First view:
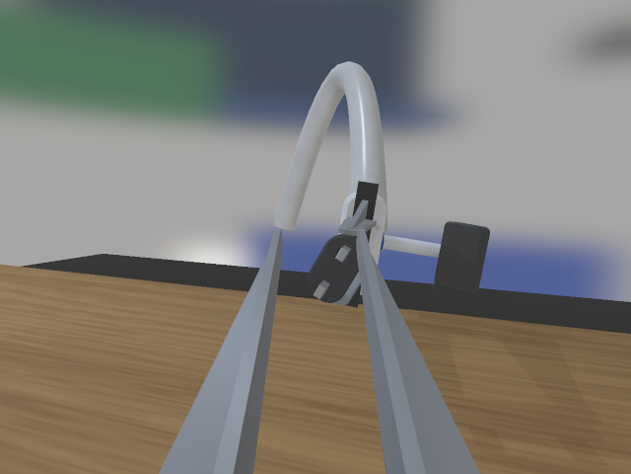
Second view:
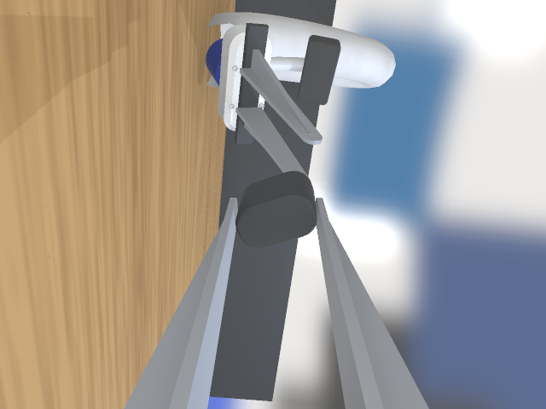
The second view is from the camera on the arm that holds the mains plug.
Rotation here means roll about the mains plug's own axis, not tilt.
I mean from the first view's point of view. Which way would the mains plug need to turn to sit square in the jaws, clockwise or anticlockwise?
Anticlockwise

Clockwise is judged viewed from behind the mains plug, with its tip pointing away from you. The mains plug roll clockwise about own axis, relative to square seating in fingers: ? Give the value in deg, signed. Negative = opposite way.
-21

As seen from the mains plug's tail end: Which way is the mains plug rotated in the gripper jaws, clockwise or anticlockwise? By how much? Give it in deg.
21° anticlockwise
